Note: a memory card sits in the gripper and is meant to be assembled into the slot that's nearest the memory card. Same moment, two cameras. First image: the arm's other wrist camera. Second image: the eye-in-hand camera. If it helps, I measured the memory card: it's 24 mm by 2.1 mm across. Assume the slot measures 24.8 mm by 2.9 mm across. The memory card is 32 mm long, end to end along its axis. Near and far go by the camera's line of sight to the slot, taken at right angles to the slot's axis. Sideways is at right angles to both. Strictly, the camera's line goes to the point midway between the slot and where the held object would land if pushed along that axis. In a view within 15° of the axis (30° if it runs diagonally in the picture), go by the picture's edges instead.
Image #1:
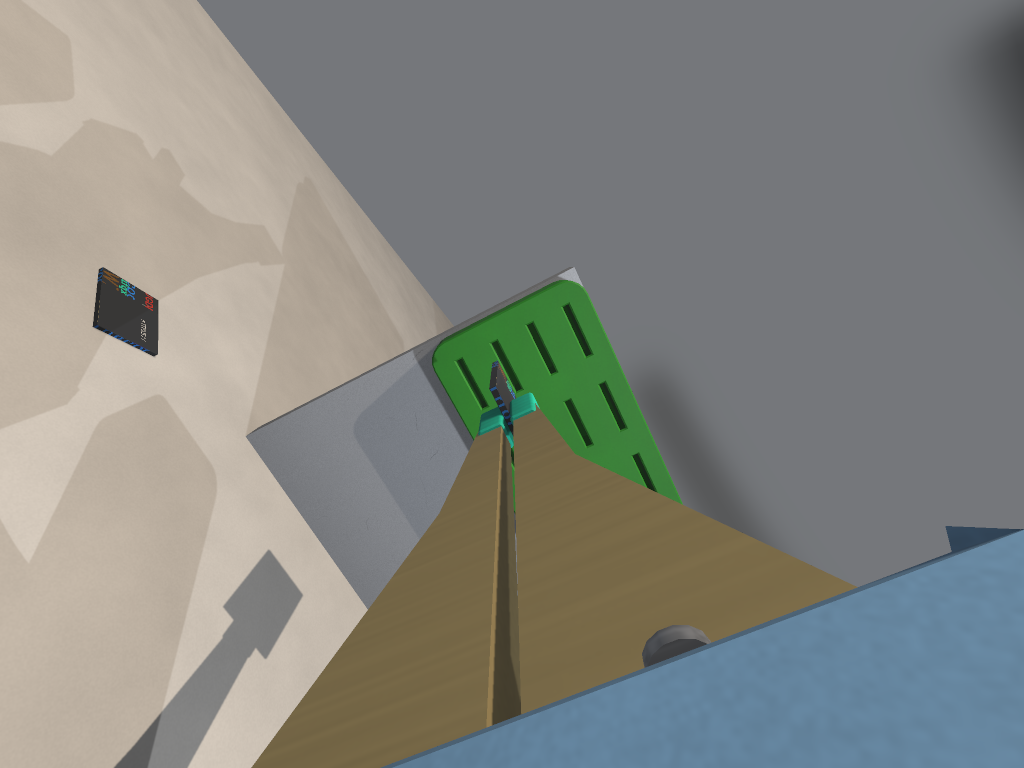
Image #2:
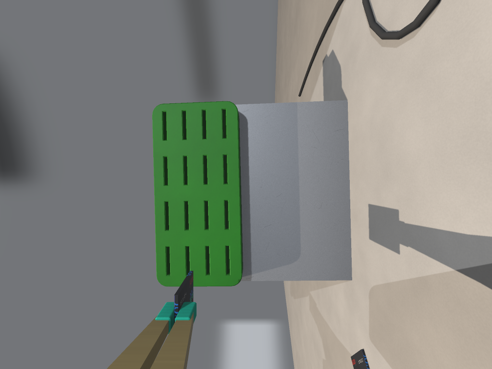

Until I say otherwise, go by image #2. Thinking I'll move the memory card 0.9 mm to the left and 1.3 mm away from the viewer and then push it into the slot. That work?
Not yet. That move goes the wrong way. Move the memory card 0.9 mm to the left and 1.3 mm toward the viewer. Then push it straight in.

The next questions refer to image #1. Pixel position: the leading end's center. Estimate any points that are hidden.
(510, 392)

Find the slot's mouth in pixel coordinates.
(506, 366)

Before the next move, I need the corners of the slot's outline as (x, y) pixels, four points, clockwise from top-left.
(491, 343), (496, 340), (522, 389), (516, 391)

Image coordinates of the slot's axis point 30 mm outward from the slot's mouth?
(509, 383)

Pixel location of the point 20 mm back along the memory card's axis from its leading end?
(511, 410)

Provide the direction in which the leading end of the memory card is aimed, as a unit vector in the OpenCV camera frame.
[-0.01, -0.26, 0.96]

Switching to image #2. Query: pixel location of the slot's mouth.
(207, 260)

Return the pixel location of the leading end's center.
(191, 289)

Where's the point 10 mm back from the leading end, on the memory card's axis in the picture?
(187, 296)

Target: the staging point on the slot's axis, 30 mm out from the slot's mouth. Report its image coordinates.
(198, 275)

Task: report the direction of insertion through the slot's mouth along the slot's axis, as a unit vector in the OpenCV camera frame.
[0.04, 0.00, 1.00]

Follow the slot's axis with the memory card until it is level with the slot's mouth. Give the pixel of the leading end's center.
(207, 262)

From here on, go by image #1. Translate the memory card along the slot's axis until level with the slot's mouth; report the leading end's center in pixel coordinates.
(505, 363)
